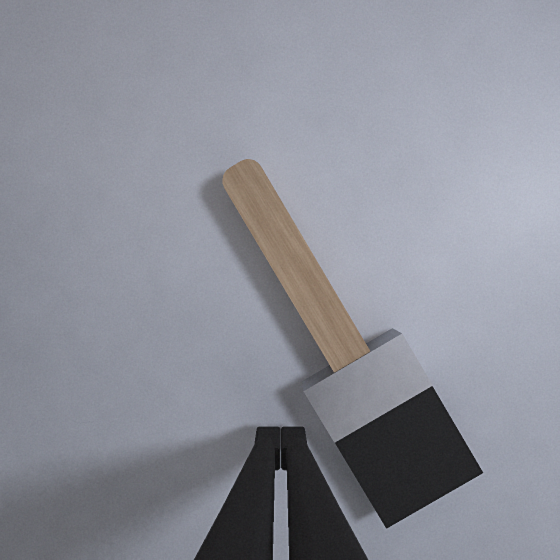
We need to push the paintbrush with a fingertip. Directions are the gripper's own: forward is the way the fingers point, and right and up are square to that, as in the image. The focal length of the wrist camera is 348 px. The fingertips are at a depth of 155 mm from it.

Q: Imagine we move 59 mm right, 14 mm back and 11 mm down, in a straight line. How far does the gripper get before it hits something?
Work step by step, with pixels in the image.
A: Path of the gripper's tip: (280, 436) to (426, 478)
Height above the table: 7 mm to 21 mm
After 12 mm, a finger hits the paintbrush at (331, 438).
Answer: About 12 mm
